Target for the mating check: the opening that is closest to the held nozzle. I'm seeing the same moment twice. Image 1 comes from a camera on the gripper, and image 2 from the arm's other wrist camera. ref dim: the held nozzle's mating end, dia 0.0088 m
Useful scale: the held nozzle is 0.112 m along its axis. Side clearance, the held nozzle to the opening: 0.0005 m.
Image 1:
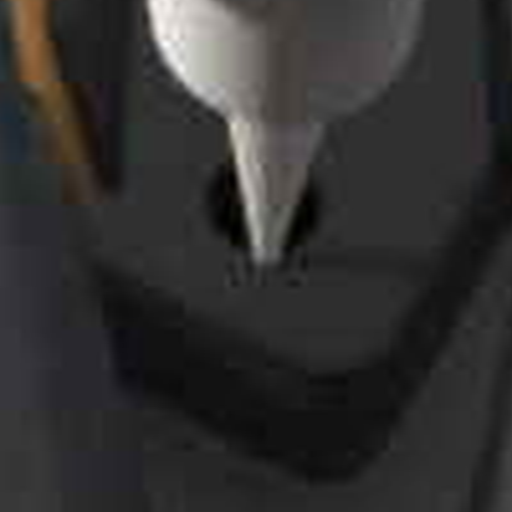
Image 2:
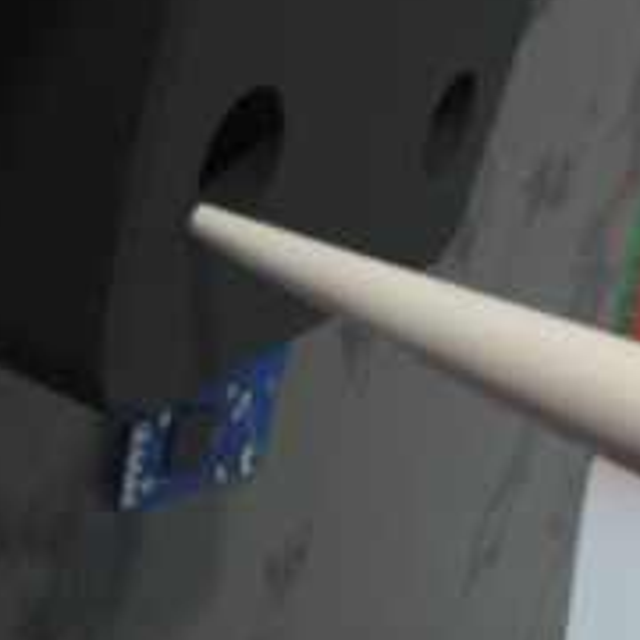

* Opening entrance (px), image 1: x=265, y=200
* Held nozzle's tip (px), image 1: x=266, y=253
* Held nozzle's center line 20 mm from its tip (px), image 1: x=273, y=160
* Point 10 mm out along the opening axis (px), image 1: x=262, y=152
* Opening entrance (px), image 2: x=241, y=166
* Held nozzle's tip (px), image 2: x=198, y=219
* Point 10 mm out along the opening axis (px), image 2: x=370, y=214
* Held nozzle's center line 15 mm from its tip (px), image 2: x=402, y=309
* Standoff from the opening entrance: 0.2 mm
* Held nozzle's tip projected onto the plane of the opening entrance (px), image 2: x=196, y=218
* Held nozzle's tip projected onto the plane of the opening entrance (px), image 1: x=266, y=254

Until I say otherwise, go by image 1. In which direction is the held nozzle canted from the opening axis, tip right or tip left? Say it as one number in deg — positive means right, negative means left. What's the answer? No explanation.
-3

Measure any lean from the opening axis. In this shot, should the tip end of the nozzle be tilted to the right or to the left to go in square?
It should be tilted to the right.

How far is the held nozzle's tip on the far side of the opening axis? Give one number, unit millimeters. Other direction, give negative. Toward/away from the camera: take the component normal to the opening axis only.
-4.9

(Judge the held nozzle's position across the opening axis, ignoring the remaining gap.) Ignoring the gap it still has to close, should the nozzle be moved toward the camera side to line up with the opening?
No
